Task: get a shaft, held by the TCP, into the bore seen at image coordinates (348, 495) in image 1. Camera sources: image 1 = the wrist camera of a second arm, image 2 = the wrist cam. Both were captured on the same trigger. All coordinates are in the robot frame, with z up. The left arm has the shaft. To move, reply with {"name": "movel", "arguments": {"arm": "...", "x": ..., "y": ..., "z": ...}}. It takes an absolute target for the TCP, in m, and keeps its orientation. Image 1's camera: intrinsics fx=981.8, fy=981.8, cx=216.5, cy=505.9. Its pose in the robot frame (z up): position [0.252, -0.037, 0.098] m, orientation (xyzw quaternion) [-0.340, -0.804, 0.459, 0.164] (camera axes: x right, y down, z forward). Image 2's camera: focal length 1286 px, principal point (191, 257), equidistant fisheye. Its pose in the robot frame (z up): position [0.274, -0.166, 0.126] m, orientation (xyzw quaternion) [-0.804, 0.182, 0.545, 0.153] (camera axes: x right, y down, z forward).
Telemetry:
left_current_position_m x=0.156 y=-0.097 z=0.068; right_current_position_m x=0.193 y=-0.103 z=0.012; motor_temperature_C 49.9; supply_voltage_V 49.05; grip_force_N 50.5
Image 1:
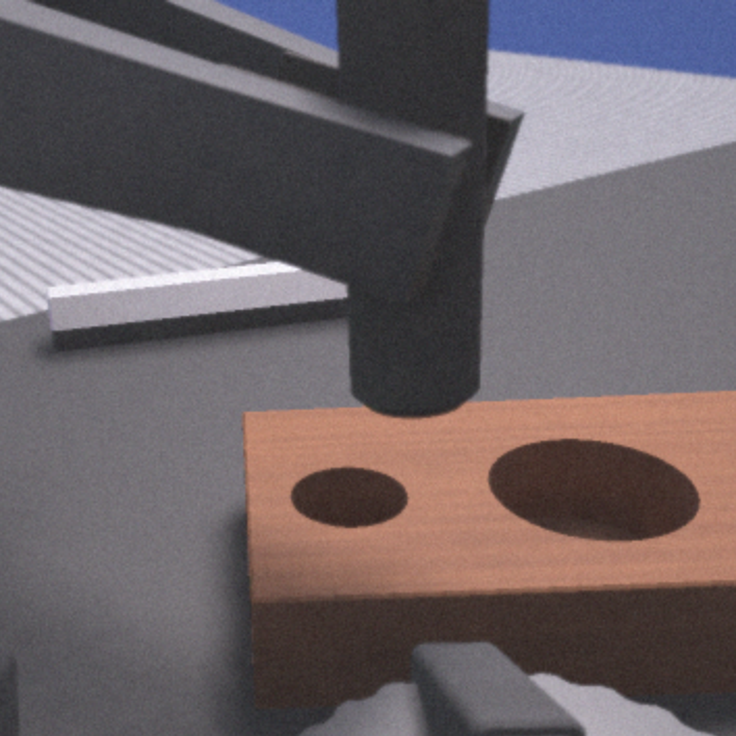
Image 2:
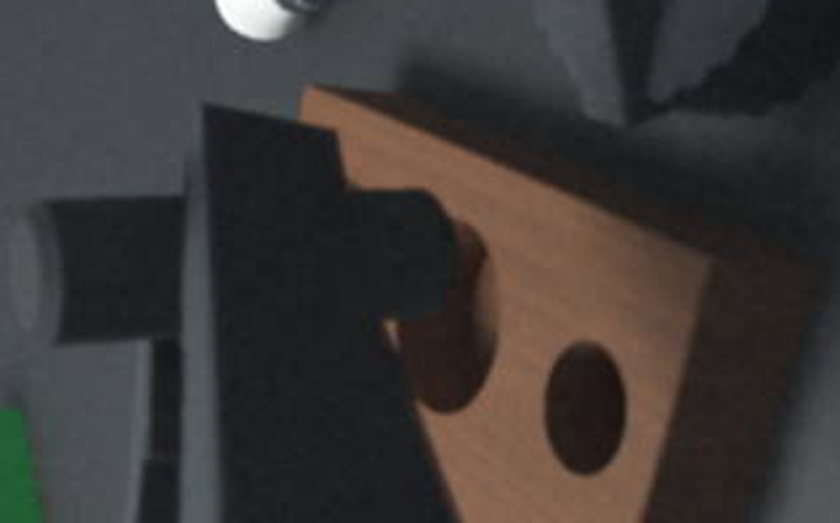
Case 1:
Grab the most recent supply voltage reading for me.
49.05 V
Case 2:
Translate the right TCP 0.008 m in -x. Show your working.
Now at x=0.193 y=-0.103 z=0.012
Move by x=-0.008 y=0.000 z=0.000
x: 0.193 - 0.008 = 0.185
y: -0.103 + 0.000 = -0.103
z: 0.012 + 0.000 = 0.012
Answer: {"name": "movel", "arguments": {"arm": "right", "x": 0.185, "y": -0.103, "z": 0.012}}
